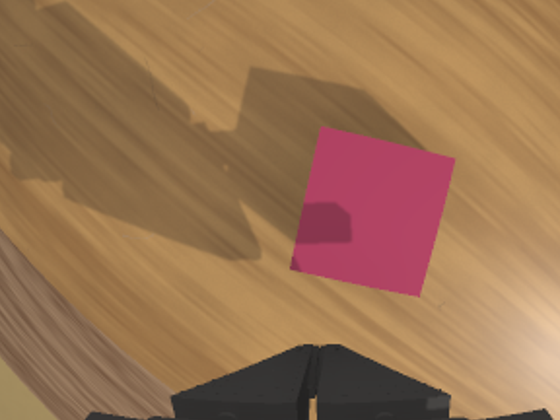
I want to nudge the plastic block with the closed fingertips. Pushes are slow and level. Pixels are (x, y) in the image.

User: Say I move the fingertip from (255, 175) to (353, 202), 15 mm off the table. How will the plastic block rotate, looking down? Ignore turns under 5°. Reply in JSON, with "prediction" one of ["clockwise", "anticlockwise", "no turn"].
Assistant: {"prediction": "no turn"}
